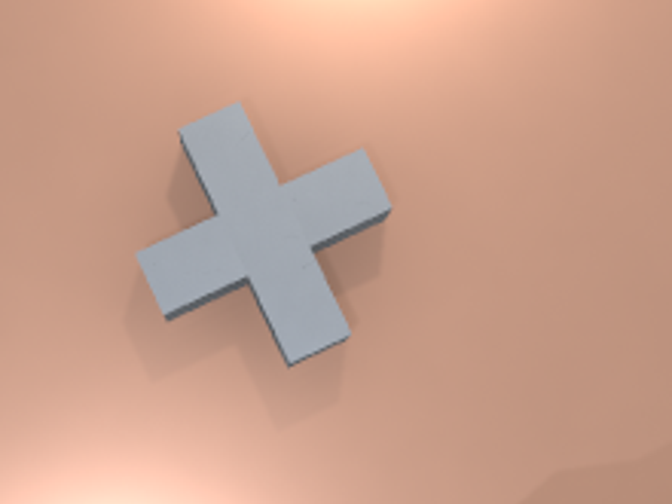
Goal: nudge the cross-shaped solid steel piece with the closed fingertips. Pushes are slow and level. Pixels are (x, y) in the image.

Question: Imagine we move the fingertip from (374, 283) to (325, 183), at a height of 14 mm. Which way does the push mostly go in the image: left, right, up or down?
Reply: up

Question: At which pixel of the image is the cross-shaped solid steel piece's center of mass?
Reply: (263, 236)

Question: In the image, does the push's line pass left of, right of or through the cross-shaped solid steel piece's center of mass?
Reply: Right of it

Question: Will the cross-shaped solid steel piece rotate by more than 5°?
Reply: Yes
